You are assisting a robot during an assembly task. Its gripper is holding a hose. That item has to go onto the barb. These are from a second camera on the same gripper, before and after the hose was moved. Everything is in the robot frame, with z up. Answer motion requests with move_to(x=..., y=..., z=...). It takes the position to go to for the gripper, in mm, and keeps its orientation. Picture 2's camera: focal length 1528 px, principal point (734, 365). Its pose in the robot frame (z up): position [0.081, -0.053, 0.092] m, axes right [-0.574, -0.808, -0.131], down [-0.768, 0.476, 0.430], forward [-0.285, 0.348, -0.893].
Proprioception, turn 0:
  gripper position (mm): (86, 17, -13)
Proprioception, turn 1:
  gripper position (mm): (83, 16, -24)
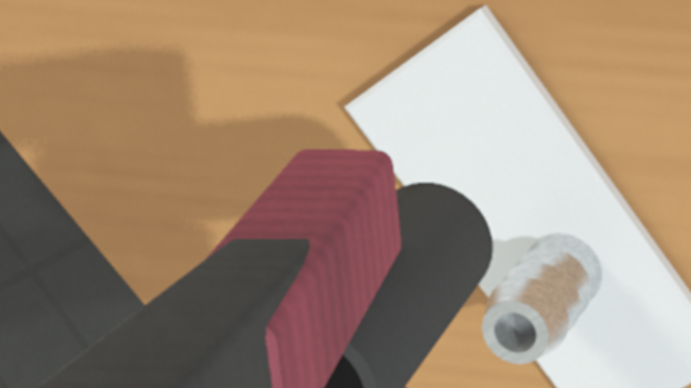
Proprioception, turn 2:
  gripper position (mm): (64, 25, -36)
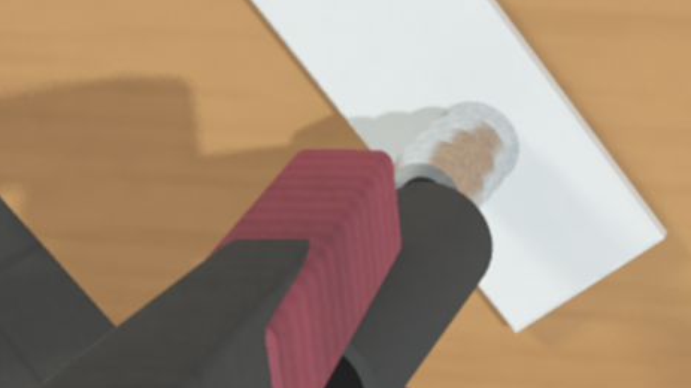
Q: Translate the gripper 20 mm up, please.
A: move_to(x=64, y=25, z=-16)

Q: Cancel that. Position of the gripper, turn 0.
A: (86, 17, -13)

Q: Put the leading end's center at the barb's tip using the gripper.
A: move_to(x=68, y=23, z=-36)
